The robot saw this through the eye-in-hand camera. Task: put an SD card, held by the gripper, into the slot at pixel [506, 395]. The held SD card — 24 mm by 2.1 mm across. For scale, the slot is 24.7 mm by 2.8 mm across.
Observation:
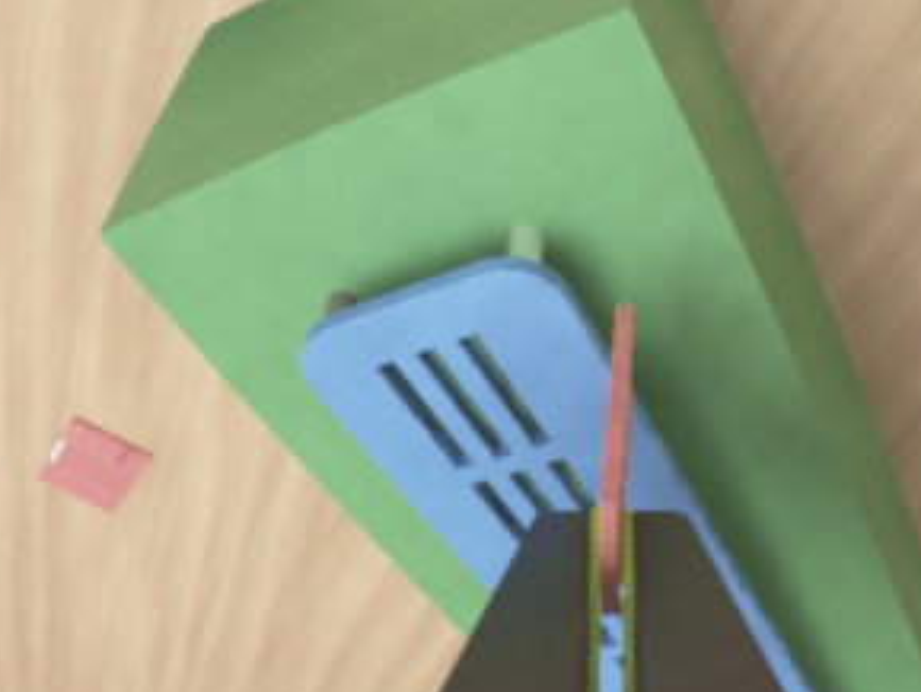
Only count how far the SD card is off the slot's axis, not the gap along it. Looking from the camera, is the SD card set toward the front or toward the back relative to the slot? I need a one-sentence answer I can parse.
It is set toward the front.
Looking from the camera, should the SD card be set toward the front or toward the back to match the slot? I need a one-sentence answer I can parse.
It should be set toward the back.
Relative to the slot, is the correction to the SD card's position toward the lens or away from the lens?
Away from the lens
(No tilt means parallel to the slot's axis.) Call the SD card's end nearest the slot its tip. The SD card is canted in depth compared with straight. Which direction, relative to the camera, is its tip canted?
Toward the camera
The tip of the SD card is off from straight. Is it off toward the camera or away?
toward
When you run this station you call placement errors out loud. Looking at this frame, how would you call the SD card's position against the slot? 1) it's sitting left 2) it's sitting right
2
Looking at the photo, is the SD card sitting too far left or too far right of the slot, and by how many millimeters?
Too far right, 16.2 mm
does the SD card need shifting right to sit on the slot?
no
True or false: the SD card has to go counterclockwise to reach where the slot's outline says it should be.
True.
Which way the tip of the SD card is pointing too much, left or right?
It points too much to the right.
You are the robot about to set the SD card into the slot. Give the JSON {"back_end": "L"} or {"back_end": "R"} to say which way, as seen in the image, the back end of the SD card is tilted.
{"back_end": "L"}
